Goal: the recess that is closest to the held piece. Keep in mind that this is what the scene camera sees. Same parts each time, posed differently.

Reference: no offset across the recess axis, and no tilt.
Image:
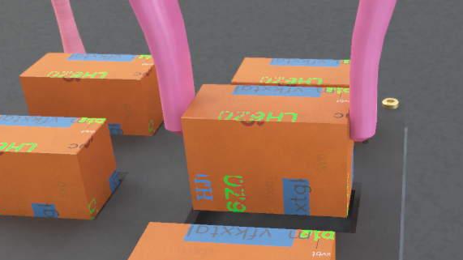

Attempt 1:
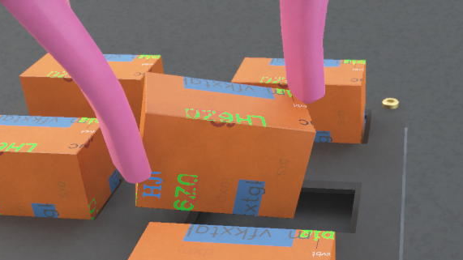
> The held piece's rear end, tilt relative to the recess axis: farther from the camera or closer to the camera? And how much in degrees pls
closer, 3.9°
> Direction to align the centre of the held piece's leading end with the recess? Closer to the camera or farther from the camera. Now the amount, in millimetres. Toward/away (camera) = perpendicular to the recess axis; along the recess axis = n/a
0 mm
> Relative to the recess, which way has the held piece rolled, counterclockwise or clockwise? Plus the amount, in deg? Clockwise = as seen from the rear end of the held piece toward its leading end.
counterclockwise, 18.4°
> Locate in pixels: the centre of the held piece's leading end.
(213, 189)
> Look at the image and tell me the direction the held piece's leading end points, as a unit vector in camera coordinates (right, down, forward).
[-0.23, 0.79, 0.56]

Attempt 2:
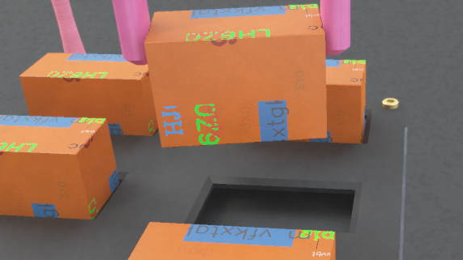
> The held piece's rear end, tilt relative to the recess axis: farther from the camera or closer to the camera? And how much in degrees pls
closer, 1.5°
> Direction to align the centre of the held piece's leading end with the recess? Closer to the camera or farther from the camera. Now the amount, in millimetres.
closer, 2 mm
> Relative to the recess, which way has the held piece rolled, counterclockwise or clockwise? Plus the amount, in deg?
counterclockwise, 11.6°
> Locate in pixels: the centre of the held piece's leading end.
(245, 123)
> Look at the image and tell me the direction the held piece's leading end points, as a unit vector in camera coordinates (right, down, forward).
[0.02, 0.82, 0.57]

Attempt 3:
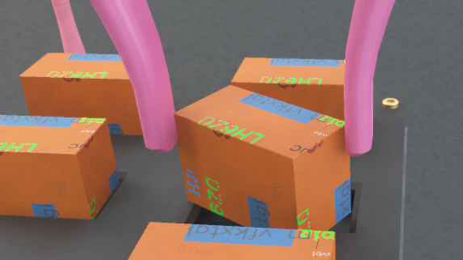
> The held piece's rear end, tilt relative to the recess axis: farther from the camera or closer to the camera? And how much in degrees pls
closer, 1.6°
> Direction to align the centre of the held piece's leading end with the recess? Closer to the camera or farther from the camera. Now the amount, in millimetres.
farther, 3 mm
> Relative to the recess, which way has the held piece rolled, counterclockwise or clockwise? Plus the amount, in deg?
clockwise, 31.9°
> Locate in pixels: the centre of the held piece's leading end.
(267, 206)
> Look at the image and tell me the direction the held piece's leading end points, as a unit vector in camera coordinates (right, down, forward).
[0.05, 0.82, 0.57]

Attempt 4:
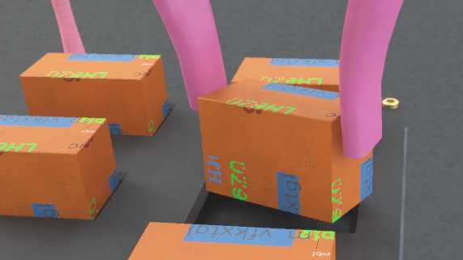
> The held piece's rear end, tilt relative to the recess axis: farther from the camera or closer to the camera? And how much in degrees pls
farther, 6.7°
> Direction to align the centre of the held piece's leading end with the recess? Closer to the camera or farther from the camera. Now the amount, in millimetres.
closer, 1 mm
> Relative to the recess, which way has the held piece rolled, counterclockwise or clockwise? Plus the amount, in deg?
clockwise, 24.7°
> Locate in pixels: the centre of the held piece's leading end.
(288, 192)
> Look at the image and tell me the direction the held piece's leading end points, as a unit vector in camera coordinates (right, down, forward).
[0.02, 0.89, 0.45]

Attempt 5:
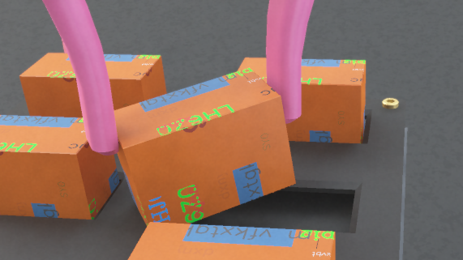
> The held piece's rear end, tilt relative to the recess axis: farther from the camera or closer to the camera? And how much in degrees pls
closer, 2.8°
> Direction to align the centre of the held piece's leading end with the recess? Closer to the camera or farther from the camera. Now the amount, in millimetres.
closer, 4 mm
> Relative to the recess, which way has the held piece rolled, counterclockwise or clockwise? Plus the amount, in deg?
counterclockwise, 33.0°
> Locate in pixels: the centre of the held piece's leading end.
(213, 191)
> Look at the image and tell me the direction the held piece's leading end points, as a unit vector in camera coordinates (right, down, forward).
[0.12, 0.79, 0.59]

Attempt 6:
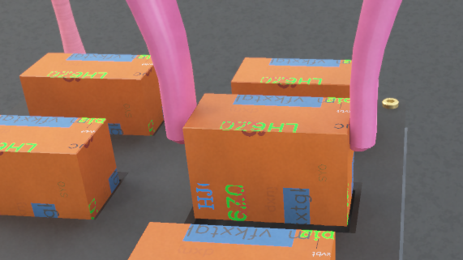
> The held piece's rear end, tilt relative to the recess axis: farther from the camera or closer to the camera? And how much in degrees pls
0.0°
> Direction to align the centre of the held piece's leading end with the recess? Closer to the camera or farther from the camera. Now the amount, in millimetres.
0 mm
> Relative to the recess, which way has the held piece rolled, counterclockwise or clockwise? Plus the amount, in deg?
0.0°
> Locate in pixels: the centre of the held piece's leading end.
(276, 201)
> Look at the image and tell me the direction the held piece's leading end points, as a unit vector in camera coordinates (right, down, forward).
[0.02, 0.84, 0.55]
